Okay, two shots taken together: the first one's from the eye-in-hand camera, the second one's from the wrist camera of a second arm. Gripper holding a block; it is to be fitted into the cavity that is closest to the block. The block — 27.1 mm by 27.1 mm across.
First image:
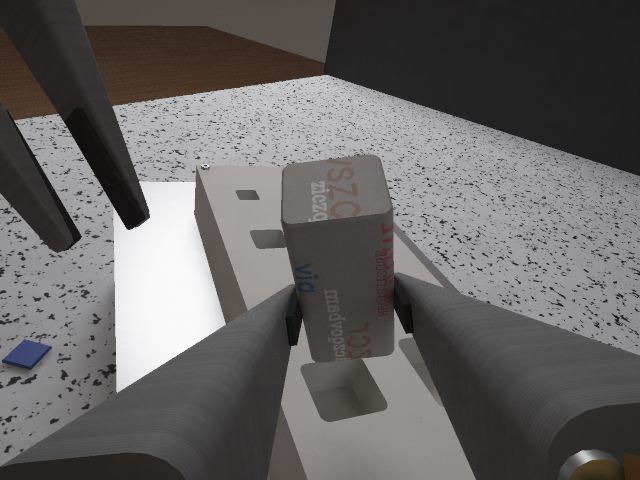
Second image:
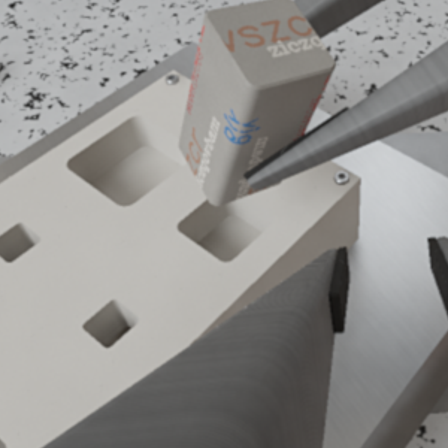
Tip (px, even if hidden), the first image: [349, 326]
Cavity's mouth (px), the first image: [343, 386]
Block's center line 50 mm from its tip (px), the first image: [336, 212]
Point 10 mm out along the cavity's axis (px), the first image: [348, 368]
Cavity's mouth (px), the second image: [226, 222]
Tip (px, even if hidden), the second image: [231, 162]
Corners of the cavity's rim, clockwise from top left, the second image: [172, 227], [226, 182], [279, 217], [227, 265]
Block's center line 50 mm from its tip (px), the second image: [264, 61]
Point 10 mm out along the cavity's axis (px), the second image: [223, 204]
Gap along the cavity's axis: 34.1 mm
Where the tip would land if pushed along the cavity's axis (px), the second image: [242, 226]
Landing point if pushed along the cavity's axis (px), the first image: [330, 393]
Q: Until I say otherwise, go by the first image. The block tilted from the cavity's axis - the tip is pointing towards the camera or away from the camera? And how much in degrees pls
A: Away, 16 degrees
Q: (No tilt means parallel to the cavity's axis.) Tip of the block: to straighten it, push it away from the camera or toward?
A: Toward
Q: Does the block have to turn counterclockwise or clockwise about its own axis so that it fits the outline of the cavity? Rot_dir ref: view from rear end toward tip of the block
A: Counterclockwise
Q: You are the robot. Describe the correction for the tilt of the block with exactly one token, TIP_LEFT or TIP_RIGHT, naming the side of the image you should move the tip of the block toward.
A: TIP_LEFT
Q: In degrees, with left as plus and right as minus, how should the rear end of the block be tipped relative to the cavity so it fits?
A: -13°
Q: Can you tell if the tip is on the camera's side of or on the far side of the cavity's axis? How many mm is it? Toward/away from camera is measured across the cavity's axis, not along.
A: Camera's side, 5.4 mm
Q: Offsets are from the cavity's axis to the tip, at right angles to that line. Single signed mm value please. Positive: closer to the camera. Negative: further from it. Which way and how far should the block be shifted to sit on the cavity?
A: -5.4
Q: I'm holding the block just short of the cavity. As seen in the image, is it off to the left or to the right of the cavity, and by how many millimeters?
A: To the left, 3.7 mm
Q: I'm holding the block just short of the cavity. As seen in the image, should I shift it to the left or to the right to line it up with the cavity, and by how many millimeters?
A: To the right, 3.7 mm
